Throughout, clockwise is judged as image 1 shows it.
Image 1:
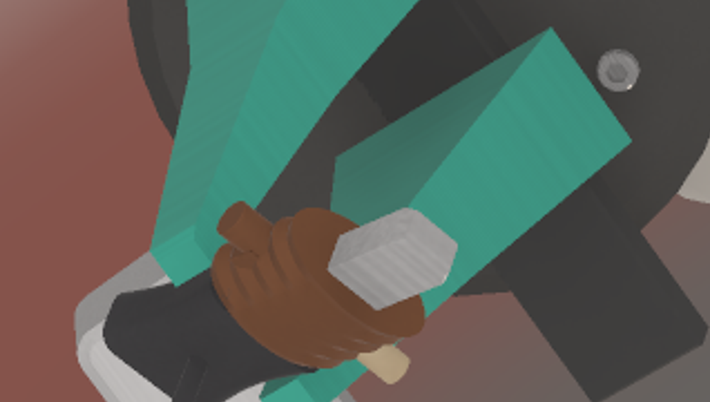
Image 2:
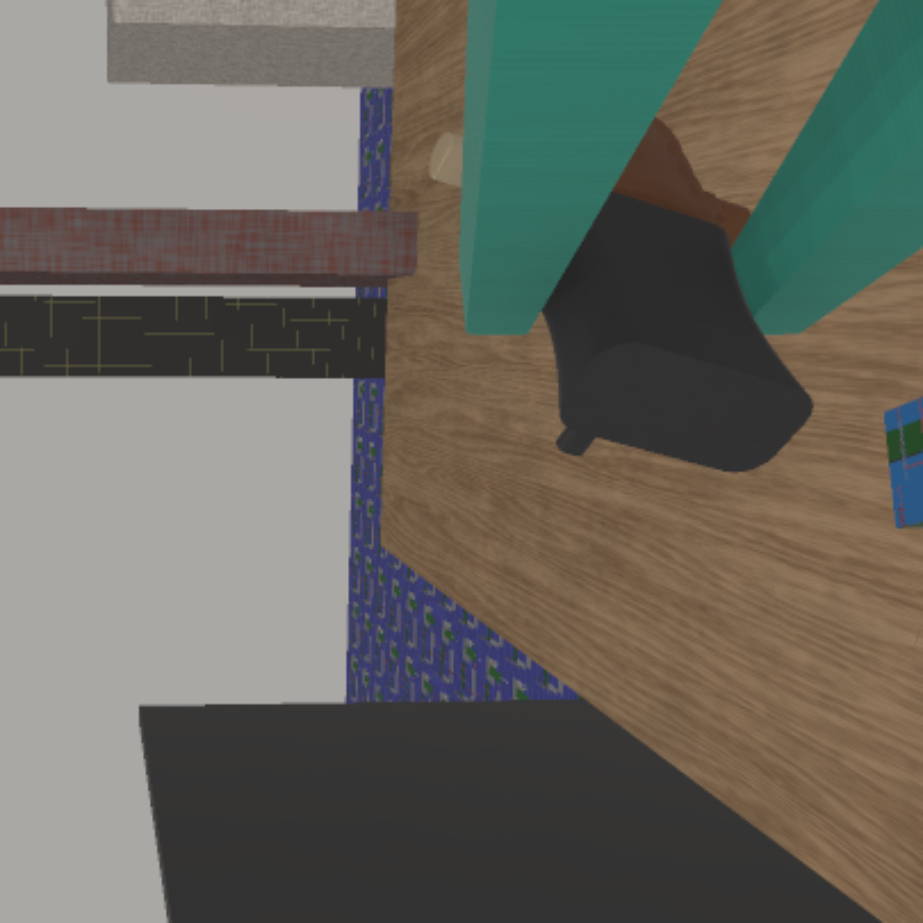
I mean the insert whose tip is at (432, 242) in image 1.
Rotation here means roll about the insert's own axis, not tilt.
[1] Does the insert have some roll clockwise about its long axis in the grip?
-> no
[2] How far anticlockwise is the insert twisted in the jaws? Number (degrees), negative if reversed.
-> +19
